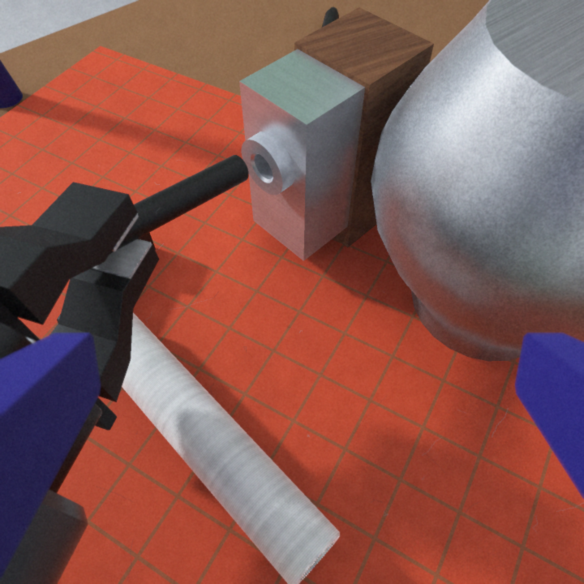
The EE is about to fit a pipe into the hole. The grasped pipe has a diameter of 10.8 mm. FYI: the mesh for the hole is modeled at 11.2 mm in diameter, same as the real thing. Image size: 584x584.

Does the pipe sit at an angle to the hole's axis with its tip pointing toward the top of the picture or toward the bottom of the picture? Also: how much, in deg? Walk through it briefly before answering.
Tip at x=239, y=168
30 mm back along its center line: x=177, y=200
If it were straight, that would be at x=177, y=207
The difference has a component of 6.3 px toward the top of the picture
At about 2.86 px/mm, that's 6.3 / 2.86 = 2.2 mm
Its back end leans asin(2.2 / 30) = 4° that way, so its tip points toward the bottom of the picture
So: 4° down
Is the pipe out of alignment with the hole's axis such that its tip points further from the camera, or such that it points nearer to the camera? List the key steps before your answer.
Tip at x=239, y=168
30 mm back along its center line: x=177, y=200
If it were straight, that would be at x=177, y=207
The difference has a component of 3.6 px nearer to the camera
At about 0.87 px/mm, that's 3.6 / 0.87 = 4.1 mm
Its back end leans asin(4.1 / 30) = 8° that way, so its tip points further from the camera
So: further
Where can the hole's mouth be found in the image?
x=261, y=168
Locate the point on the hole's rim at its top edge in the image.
x=253, y=155
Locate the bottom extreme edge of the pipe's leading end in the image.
x=246, y=180
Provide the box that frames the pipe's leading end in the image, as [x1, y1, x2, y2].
[229, 154, 248, 181]
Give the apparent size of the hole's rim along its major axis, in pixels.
29
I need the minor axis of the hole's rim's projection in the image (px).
13
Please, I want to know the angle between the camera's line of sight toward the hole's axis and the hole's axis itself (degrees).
62
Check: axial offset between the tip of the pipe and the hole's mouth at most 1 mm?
no
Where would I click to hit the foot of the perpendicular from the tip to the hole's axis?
x=245, y=178
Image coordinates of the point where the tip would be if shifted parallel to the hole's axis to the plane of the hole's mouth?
x=255, y=157
